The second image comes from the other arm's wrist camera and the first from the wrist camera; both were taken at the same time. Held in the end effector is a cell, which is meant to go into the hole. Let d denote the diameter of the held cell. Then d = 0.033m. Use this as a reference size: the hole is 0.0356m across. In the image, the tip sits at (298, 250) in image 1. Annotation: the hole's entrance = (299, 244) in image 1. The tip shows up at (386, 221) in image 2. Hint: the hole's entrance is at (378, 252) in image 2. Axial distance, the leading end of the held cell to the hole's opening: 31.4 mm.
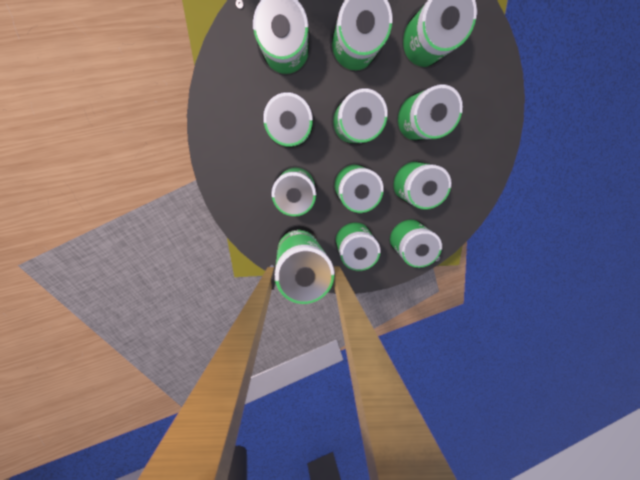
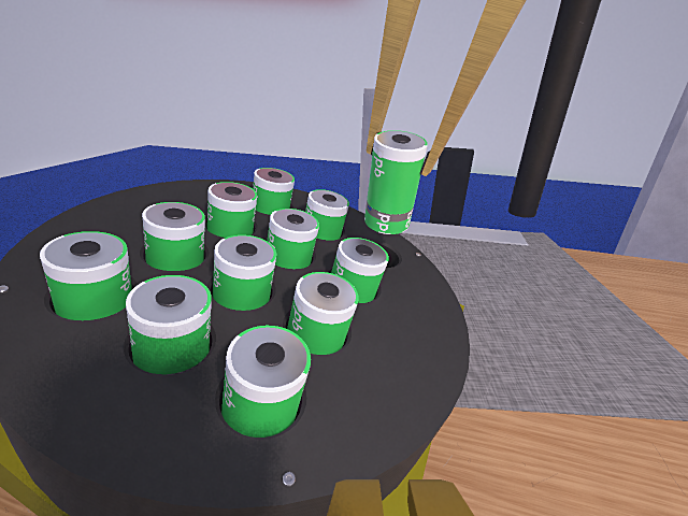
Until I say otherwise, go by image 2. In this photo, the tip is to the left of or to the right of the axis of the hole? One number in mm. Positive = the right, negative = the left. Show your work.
Tip at (386, 221), hole at (378, 252)
Gap along the axis ≈ 31.4 mm
Pushed straight in, it lands at (374, 256)
Its miss has a component of 2.4 px to the left
Scale that way ≈ 1.27 px/mm
Offset = 2.4 / 1.27 = 1.9 mm
=> -1.9

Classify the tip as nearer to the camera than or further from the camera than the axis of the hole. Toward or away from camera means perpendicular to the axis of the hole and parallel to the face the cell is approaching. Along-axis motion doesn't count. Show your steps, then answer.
Image 2: tip at (386, 221), hole at (378, 252)
Image 1: tip at (298, 250), hole at (299, 244)
Let g be the gap along the axis, d the offset away from image 2's camera, and s the offset to the right in image 2
s ≈ -1.9 mm
In image 2 it looks 23.7 mm out along the axis: 0.87 g + 0.5 d = 23.7
In image 1 it looks 5.3 mm out along the axis: 0.39 g + 0.87 d + 0.29 s = 5.3
Solving: g = 31.5 mm, d = -7.4 mm
=> Nearer

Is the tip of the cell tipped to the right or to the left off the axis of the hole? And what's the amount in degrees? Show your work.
Tip at (386, 221)
50 mm back along its center line: (398, 156)
If it were straight, that would be at (410, 155)
The difference has a component of 10.7 px to the left
At about 1.54 px/mm, that's 10.7 / 1.54 = 6.9 mm
Its tail end leans asin(6.9 / 50) = 8° that way, so its tip points to the right
=> 8 deg right

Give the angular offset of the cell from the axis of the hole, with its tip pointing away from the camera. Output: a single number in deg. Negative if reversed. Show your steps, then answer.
If it were straight, the cell would be seen about 66° from end-on
It's seen about 57° from end-on
Its tail end leans 66 - 57 = 9° nearer to the camera, so its tip points further from the camera
=> 9
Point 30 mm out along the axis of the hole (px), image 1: (298, 258)
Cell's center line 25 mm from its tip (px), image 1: (300, 259)
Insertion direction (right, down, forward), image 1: [-0.02, -0.35, 0.94]
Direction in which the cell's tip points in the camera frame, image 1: [-0.12, -0.17, 0.98]
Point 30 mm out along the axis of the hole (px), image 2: (390, 220)
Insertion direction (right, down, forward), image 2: [-0.24, 0.81, 0.53]
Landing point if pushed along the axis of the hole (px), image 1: (299, 236)
